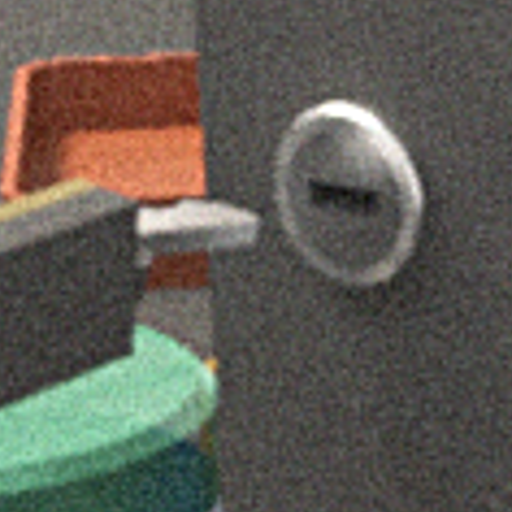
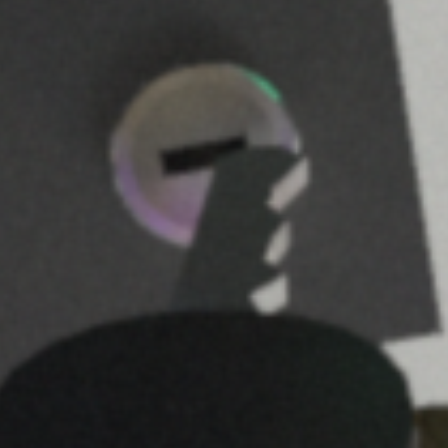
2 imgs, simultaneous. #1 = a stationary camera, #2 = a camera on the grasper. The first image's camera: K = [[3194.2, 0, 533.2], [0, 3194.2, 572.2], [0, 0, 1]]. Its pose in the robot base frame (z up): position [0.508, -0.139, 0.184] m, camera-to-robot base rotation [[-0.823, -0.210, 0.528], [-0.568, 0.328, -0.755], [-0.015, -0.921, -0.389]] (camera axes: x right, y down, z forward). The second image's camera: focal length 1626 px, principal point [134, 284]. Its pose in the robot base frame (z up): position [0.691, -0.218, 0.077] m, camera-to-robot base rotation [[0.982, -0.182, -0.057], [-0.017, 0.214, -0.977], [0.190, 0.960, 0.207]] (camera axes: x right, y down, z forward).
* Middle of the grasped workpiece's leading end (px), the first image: [232, 220]
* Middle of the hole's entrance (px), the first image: [344, 198]
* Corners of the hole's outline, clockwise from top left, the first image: [308, 178], [380, 191], [380, 219], [310, 206]
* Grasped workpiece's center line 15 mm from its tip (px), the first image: [155, 227]
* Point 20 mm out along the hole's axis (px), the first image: [209, 251]
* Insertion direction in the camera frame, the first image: [0.57, -0.33, 0.76]
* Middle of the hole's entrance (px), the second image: [205, 156]
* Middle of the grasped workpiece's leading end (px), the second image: [267, 156]
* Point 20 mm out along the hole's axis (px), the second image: [211, 189]
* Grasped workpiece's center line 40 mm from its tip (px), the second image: [206, 391]
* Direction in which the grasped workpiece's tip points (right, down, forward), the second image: [0.17, -0.46, 0.87]
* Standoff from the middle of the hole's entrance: 10.2 mm
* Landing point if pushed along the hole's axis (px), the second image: [260, 141]
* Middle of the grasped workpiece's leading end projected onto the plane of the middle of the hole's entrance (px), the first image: [300, 194]
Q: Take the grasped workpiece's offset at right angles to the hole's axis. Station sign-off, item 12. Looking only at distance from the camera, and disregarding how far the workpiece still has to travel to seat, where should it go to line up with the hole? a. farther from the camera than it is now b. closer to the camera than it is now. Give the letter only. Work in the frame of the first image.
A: b
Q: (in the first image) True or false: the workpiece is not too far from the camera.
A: False
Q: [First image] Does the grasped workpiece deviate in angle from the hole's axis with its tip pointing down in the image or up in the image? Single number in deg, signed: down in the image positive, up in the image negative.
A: 7.0
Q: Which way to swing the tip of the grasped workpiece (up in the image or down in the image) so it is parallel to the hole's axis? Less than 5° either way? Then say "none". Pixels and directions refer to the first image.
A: Up
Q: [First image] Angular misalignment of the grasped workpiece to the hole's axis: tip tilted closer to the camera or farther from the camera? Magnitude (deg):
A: Farther, 16.4°
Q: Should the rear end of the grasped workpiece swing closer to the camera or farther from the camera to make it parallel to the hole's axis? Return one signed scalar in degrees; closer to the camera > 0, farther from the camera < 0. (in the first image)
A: -16.4
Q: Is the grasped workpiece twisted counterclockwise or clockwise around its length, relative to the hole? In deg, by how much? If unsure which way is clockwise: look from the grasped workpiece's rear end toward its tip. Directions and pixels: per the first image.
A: Clockwise, 7.3°
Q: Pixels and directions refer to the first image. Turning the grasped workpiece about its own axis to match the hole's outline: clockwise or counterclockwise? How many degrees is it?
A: Counterclockwise, 7.3°
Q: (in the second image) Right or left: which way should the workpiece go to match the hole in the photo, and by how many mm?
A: Left, 5.2 mm
